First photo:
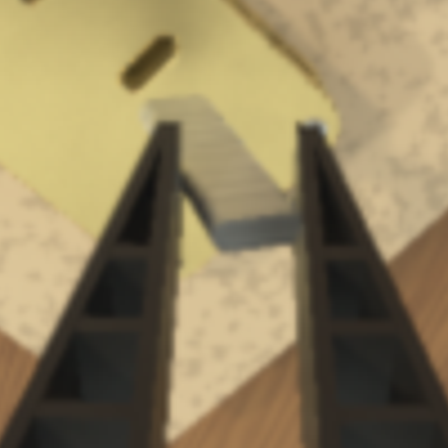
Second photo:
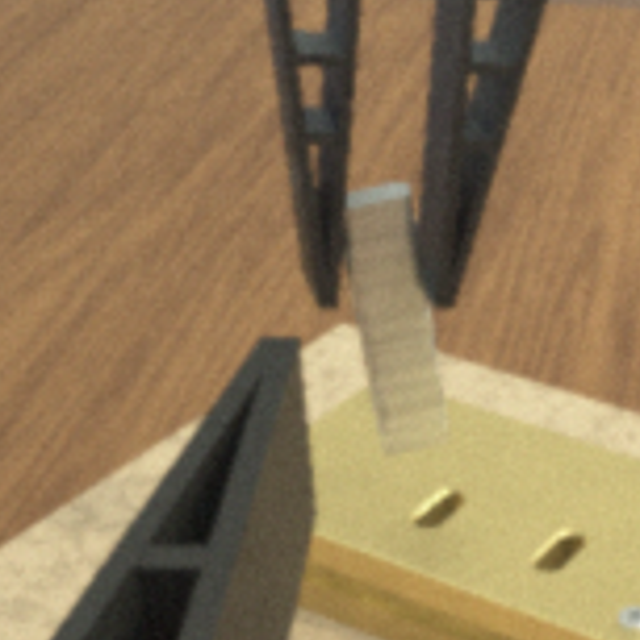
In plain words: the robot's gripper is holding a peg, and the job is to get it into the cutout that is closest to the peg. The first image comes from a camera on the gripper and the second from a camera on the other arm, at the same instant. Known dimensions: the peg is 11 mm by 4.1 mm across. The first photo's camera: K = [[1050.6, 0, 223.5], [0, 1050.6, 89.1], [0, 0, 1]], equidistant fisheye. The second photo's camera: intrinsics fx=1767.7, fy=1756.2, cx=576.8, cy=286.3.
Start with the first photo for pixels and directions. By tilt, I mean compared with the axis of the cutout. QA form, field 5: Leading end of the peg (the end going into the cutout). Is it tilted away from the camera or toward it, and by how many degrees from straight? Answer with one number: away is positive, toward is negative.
7°
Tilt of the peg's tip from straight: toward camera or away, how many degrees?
Away, 7°
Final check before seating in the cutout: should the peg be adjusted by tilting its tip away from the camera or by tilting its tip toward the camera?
It should be adjusted by tilting its tip 7° toward the camera.
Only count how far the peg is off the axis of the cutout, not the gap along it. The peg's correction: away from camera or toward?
Toward the camera.
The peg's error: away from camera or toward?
Away from the camera.
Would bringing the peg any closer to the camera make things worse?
No
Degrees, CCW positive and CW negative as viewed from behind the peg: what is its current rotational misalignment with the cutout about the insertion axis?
-44°
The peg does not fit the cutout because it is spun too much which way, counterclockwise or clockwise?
clockwise
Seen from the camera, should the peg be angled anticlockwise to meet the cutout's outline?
Yes
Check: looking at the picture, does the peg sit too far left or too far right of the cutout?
Too far right
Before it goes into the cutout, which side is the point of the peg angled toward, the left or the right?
It's angled toward the left.
